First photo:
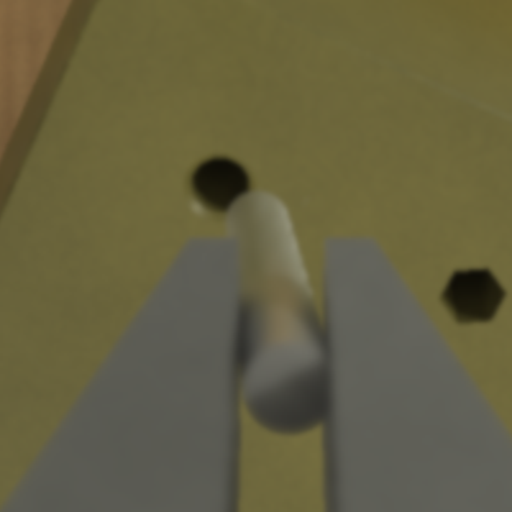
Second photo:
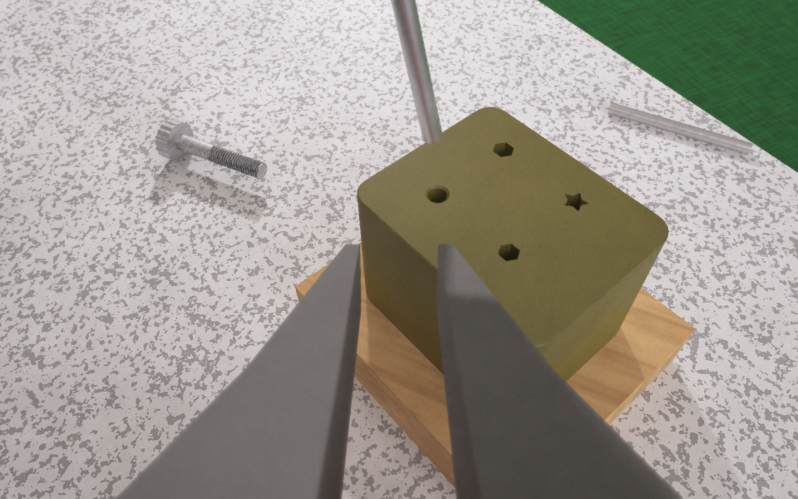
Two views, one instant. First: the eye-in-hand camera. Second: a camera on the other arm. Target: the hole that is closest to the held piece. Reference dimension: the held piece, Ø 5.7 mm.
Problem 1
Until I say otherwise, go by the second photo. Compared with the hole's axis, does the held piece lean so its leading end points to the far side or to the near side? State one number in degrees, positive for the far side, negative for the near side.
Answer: -7
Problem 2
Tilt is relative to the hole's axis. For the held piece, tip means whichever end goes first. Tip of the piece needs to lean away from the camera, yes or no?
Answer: Yes
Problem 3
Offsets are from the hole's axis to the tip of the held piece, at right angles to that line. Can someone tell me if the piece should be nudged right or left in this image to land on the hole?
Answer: It should be nudged right.
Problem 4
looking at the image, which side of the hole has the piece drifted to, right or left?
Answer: left
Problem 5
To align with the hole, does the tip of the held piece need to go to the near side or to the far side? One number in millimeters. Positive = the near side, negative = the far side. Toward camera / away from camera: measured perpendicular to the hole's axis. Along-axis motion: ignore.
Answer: 5
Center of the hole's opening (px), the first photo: (220, 187)
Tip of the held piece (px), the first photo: (257, 222)
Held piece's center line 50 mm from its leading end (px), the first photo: (278, 329)
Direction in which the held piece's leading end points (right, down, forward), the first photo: [-0.04, -0.16, 0.99]
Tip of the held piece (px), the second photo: (432, 137)
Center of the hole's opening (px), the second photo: (437, 194)
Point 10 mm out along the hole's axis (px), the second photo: (438, 170)
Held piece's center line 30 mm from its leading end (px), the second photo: (411, 38)
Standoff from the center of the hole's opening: 18 mm
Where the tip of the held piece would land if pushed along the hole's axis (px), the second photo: (430, 181)
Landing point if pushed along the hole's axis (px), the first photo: (259, 152)
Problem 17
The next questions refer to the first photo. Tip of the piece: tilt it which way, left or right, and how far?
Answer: 2° to the right
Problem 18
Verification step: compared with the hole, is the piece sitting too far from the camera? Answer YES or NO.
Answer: NO
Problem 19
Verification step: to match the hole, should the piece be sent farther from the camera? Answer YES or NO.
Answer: YES
